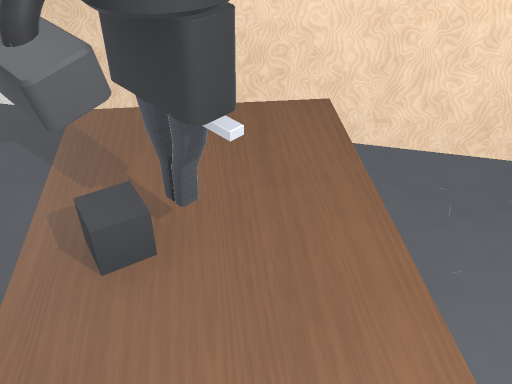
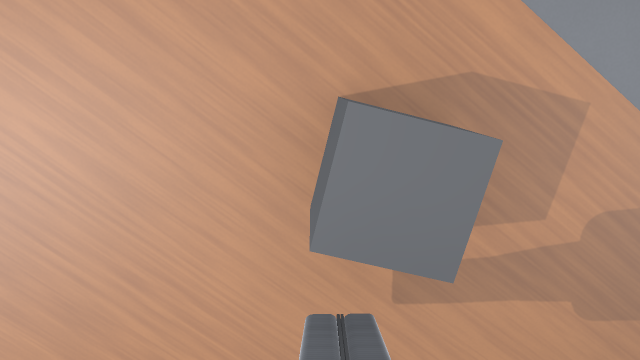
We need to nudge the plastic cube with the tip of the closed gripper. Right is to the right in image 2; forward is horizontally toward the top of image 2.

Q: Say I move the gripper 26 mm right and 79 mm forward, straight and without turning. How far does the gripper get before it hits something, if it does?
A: About 18 mm

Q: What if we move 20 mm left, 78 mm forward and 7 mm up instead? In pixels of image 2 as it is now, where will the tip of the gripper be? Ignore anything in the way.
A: (249, 24)
